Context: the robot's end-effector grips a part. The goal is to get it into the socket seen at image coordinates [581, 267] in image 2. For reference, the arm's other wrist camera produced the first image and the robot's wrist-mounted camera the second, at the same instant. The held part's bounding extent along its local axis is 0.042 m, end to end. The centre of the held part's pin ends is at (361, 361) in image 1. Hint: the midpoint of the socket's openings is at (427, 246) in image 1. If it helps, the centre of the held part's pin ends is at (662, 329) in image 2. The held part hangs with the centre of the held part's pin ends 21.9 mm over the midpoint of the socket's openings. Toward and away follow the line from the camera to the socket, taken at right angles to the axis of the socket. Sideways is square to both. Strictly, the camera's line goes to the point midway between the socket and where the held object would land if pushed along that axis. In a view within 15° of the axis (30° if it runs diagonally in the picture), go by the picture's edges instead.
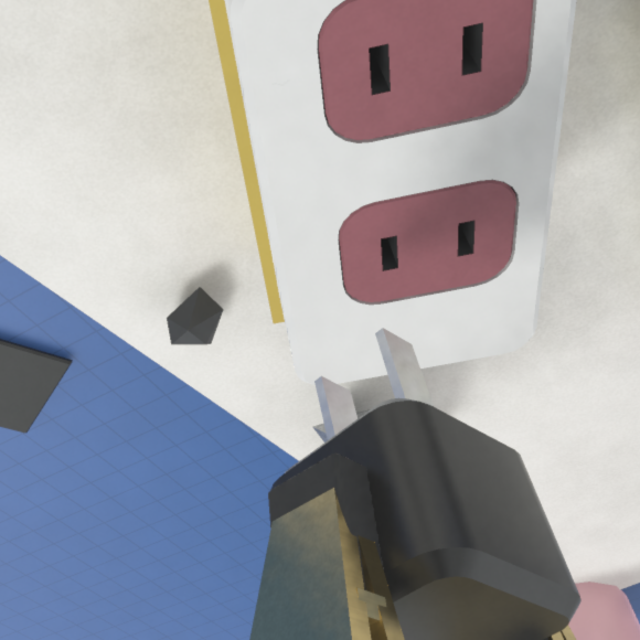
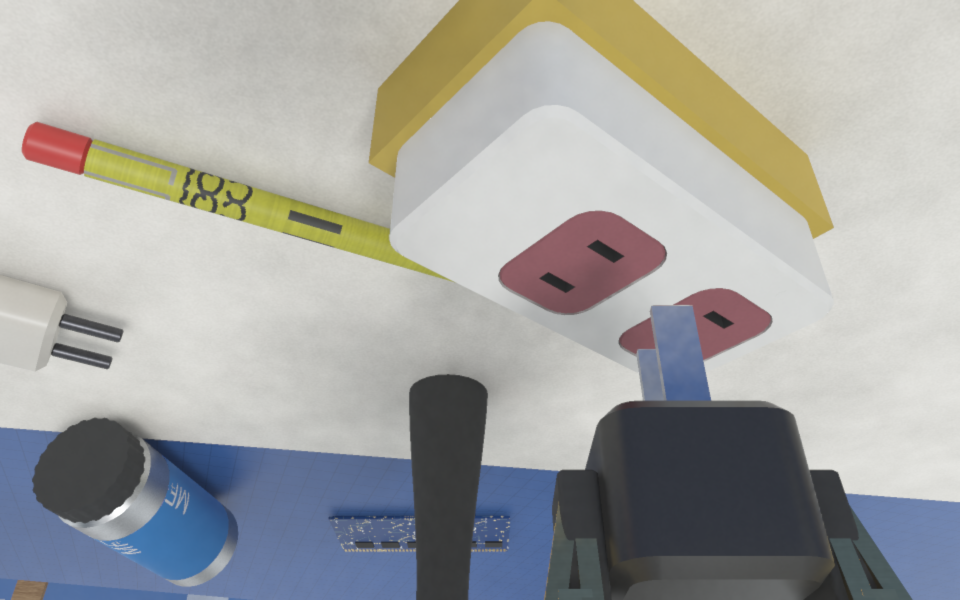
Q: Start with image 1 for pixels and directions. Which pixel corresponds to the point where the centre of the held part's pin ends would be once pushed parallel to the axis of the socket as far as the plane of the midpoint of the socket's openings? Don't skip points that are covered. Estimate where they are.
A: (334, 264)
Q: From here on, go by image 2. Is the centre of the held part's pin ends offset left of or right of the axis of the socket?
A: Right
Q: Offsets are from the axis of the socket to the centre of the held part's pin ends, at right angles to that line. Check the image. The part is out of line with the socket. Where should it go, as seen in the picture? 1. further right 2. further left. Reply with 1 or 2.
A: 2
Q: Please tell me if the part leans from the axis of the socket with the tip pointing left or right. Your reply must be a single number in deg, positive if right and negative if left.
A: 0
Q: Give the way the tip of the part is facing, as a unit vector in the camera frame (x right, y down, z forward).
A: [0.00, -0.80, 0.59]
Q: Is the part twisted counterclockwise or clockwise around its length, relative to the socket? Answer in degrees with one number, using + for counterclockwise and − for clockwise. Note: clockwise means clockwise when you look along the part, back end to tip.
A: 40
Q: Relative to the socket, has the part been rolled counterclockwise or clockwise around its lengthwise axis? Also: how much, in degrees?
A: Counterclockwise, 40°
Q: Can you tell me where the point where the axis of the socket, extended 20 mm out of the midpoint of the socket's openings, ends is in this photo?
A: (589, 357)
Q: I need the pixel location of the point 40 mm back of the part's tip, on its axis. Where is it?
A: (706, 587)
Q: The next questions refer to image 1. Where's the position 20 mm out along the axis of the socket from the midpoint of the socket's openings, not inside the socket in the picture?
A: (463, 332)
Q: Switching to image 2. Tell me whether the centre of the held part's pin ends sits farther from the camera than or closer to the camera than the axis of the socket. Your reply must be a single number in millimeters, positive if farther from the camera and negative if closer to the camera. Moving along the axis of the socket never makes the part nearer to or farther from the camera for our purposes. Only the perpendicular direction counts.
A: -9.4
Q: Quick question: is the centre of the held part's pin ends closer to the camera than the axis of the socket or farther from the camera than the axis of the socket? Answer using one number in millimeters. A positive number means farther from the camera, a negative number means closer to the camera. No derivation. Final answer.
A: -9.4
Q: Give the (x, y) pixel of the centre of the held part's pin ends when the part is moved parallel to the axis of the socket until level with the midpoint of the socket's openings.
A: (645, 226)
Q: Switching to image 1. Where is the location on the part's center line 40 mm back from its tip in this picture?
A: (435, 620)
